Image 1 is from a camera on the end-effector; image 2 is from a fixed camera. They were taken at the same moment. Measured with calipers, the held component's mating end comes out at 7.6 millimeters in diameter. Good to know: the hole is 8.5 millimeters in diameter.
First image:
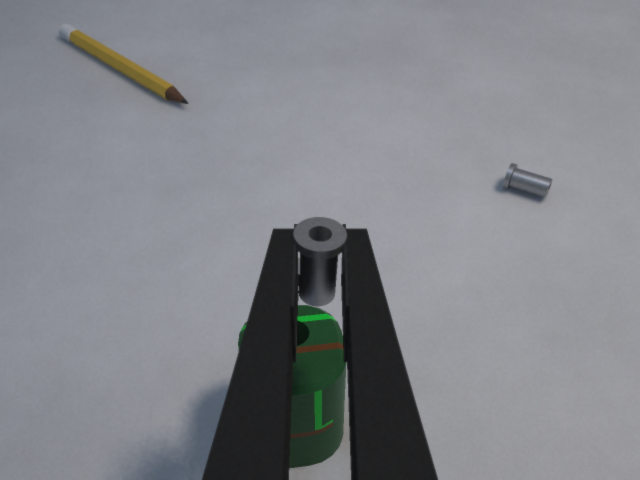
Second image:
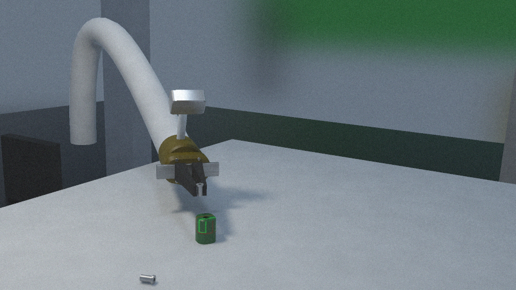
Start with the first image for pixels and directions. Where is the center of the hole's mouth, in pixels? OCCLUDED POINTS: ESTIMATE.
(292, 333)
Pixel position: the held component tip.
(316, 293)
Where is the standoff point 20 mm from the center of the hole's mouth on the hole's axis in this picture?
(289, 276)
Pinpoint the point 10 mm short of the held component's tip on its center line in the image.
(318, 257)
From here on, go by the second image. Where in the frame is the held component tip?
(200, 195)
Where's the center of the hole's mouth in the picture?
(206, 217)
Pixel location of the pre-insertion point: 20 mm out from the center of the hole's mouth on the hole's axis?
(206, 203)
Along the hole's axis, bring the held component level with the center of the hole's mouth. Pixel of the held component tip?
(200, 214)
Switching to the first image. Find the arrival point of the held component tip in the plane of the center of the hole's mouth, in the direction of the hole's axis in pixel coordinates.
(317, 373)
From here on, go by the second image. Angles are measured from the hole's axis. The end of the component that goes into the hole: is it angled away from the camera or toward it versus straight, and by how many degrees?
Away from the camera, 2°
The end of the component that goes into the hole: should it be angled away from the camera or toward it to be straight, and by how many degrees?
Toward the camera, 2°
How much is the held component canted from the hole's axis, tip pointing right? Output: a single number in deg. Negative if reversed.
2
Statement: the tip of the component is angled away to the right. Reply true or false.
true
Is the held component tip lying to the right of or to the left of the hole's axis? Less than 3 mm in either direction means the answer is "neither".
Left
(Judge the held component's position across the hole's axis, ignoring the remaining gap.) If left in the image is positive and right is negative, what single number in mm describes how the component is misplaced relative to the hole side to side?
+8.5 mm
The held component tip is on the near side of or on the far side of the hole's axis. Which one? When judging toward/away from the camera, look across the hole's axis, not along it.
Far side
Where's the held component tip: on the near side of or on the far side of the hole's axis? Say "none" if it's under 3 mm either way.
Far side
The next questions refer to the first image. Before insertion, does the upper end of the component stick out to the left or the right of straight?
right
